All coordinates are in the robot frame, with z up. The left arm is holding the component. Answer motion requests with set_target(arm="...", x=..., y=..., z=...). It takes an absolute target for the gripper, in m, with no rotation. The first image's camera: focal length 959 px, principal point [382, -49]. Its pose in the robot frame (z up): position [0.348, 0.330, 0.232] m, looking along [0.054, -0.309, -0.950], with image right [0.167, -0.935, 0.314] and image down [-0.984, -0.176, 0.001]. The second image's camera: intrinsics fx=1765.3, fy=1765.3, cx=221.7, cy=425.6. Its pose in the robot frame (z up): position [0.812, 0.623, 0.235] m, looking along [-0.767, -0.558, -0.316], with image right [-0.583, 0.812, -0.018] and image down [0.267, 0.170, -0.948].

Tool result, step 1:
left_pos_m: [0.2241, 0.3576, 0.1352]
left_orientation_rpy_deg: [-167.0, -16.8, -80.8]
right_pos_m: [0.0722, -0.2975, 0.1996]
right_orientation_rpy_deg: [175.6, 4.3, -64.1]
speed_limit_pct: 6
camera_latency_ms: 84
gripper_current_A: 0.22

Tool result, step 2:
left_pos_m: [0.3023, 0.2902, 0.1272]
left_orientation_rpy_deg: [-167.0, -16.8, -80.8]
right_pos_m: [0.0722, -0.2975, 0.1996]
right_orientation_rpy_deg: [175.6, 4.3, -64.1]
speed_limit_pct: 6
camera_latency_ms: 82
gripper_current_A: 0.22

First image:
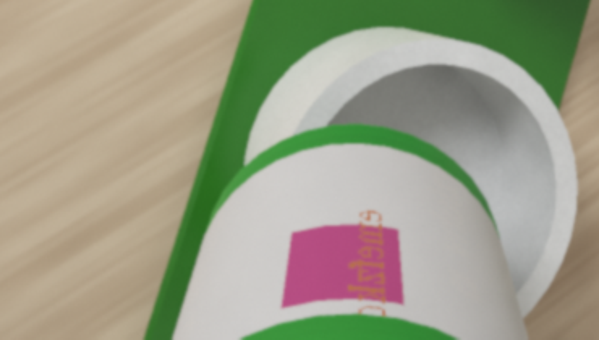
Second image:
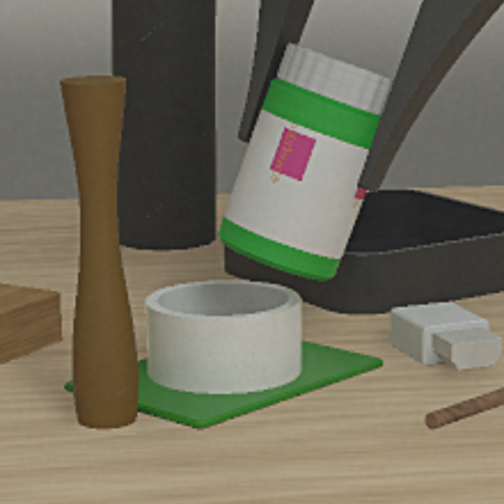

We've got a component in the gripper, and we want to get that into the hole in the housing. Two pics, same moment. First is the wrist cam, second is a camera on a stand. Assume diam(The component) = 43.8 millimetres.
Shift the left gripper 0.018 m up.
set_target(arm="left", x=0.3023, y=0.2902, z=0.1452)
